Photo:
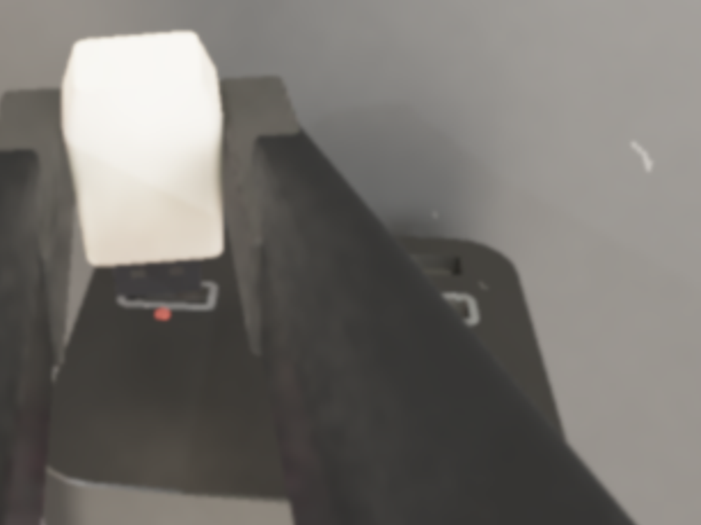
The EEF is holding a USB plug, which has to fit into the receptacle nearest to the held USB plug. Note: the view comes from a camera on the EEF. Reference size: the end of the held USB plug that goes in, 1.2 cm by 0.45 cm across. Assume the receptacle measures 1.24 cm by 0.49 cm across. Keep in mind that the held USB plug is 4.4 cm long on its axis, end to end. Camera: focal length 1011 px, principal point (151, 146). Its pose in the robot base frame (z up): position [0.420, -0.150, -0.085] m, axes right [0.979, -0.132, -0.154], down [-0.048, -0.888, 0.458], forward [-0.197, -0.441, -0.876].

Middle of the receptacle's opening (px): (167, 293)
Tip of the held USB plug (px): (158, 281)
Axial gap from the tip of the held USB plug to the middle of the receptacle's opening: 6.0 mm
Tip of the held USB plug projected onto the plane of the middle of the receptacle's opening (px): (160, 316)
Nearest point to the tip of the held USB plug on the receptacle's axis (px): (166, 260)
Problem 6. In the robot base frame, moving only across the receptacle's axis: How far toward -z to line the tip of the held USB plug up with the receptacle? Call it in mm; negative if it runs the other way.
+5.6
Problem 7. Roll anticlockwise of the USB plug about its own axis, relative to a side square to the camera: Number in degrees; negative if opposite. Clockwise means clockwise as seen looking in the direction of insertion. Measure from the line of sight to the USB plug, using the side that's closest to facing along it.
-1.6
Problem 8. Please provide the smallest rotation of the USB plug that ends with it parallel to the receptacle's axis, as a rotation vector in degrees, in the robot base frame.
[-21, 2, 2]
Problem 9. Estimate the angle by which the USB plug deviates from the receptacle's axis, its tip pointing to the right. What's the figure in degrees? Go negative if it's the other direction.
+1.4
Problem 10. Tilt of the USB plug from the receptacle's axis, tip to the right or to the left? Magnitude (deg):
Right, 1.4°
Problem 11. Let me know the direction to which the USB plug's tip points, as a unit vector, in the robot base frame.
[-0.12, -0.92, -0.36]
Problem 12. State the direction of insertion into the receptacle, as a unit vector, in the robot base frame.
[-0.09, -1.00, 0.00]
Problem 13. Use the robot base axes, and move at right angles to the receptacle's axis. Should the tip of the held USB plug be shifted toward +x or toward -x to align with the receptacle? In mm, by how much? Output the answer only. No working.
+x, 0.2 mm
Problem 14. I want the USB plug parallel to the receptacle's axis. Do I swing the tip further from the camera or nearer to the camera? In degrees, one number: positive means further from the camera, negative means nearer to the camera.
-21.4
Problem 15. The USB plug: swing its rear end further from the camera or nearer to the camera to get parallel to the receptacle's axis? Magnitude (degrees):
Further, 21.4°
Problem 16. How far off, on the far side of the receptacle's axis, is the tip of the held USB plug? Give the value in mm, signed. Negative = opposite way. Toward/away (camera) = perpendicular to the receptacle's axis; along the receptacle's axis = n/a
-5.5
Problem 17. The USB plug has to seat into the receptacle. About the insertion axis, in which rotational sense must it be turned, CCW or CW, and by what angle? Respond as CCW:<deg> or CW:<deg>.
CW:10.6
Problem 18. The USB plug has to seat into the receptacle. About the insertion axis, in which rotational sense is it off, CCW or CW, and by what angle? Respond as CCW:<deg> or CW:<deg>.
CCW:10.6
